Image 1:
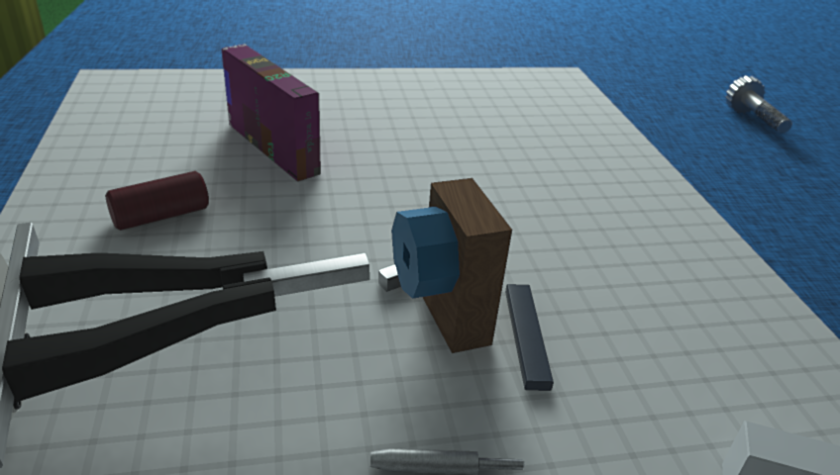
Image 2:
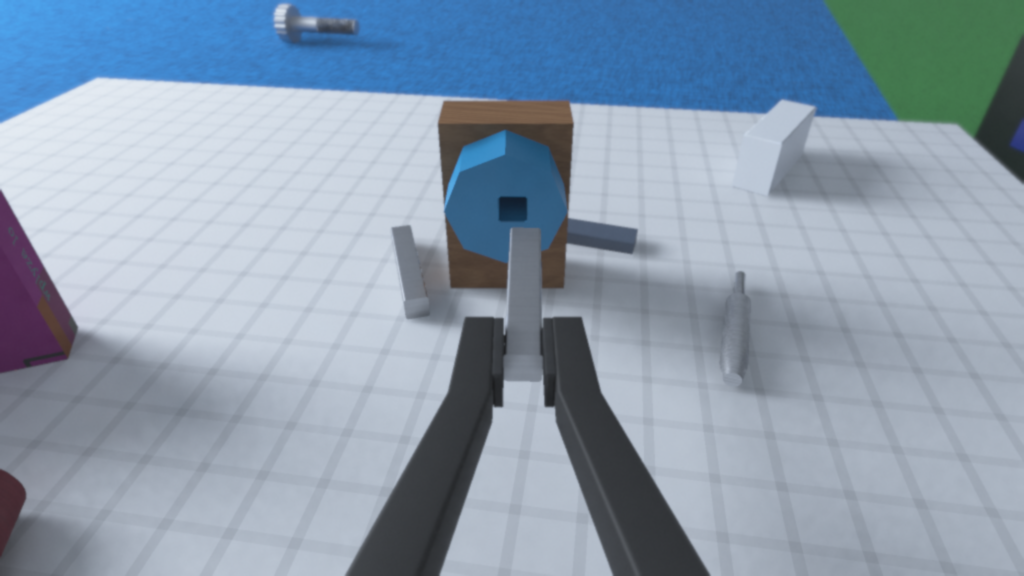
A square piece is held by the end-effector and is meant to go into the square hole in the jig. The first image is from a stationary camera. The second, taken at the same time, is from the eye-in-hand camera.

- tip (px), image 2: (525, 240)
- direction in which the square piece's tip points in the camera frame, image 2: [0.02, -0.63, 0.78]

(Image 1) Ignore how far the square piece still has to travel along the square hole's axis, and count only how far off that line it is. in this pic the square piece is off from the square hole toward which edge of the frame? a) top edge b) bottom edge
b

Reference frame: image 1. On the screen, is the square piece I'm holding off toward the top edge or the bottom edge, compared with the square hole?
bottom
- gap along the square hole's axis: 18.4 mm
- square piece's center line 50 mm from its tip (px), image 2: (522, 367)

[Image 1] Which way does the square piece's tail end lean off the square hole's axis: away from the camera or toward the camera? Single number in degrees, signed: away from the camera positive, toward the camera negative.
2

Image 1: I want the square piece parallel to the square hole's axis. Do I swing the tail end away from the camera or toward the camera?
toward

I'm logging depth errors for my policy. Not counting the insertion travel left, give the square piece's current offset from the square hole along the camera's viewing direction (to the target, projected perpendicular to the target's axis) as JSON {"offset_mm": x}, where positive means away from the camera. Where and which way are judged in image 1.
{"offset_mm": -3.1}
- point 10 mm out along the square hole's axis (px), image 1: (383, 259)
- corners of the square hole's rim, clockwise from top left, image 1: (403, 242), (409, 253), (408, 270), (402, 258)
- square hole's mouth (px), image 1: (406, 256)
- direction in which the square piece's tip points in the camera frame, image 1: [0.95, -0.15, 0.27]
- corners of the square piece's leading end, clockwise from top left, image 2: (510, 227), (540, 227), (540, 252), (510, 252)
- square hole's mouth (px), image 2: (512, 209)
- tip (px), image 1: (367, 266)
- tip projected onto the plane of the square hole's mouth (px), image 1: (408, 260)
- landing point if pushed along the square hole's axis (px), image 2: (524, 208)

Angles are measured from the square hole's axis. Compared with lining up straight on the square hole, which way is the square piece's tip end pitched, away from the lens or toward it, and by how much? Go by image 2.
Toward the lens, 2°

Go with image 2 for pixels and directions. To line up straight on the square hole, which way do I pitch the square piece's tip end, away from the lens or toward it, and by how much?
Away from the lens, 2°
